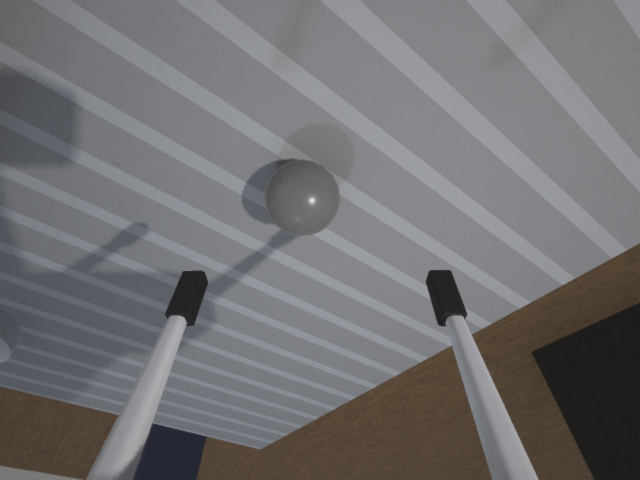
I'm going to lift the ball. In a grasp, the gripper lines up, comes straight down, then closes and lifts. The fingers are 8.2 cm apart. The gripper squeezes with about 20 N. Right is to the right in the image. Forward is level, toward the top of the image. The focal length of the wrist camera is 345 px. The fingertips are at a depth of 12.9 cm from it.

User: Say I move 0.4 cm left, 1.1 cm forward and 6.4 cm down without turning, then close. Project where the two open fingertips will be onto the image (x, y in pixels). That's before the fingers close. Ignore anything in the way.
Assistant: [227, 164] and [394, 162]

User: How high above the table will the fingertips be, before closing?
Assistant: 2.7 cm

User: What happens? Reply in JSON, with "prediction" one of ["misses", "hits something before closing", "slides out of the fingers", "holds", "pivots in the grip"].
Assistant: {"prediction": "misses"}
